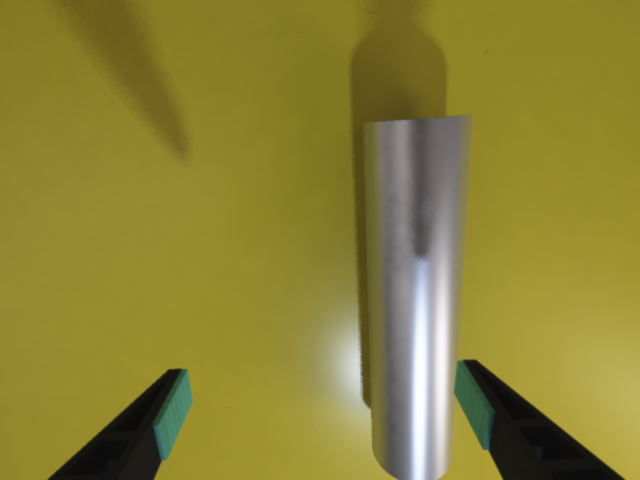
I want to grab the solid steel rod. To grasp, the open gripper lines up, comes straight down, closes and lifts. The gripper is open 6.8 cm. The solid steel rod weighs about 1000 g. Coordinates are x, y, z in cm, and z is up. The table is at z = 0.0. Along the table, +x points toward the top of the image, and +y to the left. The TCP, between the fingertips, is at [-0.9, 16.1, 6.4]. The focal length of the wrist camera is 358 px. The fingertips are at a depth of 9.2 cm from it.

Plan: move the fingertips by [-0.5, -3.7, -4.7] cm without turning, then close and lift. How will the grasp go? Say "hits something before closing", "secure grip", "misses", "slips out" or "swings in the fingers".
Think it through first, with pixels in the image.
Open fingertips: [327, 310] and [502, 304]
Their height above the table: 1.7 cm
Way in: clear.
The fingers overlap it by 1.8 cm from their tips.
Width at the pads: 3.4 cm
Once gripped, the pads press on it head-on.
Weight: about 1000 g
Center of mass: [412, 308], 0.1 cm horizontally from the middle of where it's gripped
The pads can hold that.
Answer: secure grip
